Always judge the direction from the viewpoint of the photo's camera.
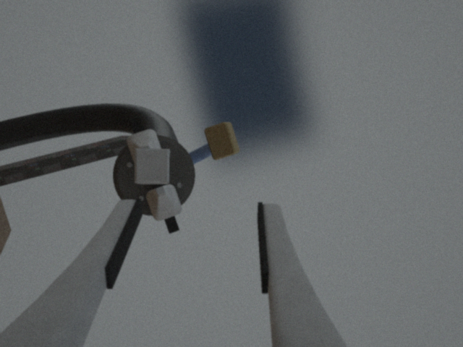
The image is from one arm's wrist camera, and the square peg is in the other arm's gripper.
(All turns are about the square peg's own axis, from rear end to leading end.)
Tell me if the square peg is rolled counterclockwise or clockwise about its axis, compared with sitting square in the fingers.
clockwise
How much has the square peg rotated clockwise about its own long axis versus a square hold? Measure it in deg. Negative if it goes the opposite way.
20
